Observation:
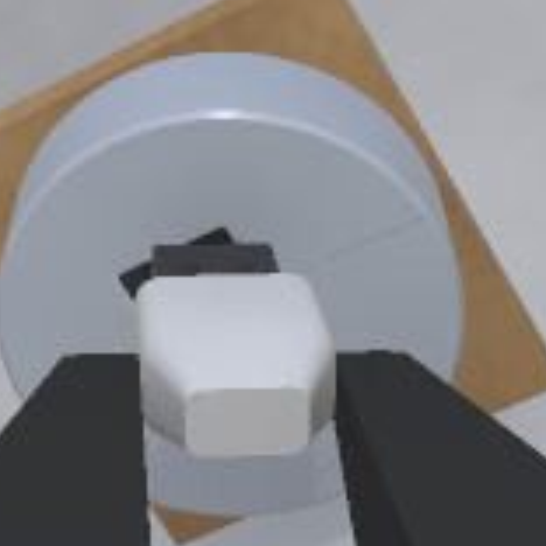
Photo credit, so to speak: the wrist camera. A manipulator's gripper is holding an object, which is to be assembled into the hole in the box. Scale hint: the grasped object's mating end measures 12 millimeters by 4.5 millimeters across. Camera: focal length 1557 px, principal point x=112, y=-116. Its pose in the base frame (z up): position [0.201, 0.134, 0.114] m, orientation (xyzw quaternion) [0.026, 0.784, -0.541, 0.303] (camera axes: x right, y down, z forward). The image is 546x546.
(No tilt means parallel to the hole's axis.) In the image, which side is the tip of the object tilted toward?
Left

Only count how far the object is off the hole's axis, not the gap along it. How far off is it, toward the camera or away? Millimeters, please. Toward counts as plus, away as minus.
+2.1 mm

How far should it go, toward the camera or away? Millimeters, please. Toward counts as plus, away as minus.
-2.1 mm

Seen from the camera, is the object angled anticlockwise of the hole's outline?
No

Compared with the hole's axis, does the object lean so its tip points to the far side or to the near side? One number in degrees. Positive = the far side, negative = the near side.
7

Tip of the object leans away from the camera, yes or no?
Yes

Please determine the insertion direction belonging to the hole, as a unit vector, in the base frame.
[0.25, -0.97, 0.00]
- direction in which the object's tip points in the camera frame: [-0.04, -0.20, 0.98]

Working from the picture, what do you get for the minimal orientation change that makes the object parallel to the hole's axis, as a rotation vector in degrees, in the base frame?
[-2, -1, -9]
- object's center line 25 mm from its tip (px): x=241, y=393
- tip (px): x=211, y=264

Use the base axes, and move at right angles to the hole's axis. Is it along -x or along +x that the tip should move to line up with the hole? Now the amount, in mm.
+x, 3.5 mm
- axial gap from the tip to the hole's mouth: 2.0 mm

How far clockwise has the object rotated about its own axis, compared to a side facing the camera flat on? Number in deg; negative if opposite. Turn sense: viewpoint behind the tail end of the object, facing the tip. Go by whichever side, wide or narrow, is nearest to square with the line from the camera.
12

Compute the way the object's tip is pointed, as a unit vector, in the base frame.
[0.40, -0.92, -0.04]
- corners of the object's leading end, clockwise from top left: x=151, y=244, x=270, y=241, x=270, y=283, x=151, y=286
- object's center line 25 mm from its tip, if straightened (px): x=206, y=422
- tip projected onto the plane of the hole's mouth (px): x=211, y=253

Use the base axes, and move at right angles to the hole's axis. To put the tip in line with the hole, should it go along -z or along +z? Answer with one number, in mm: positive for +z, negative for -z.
-0.3
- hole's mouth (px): x=182, y=269
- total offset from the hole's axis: 3.6 mm
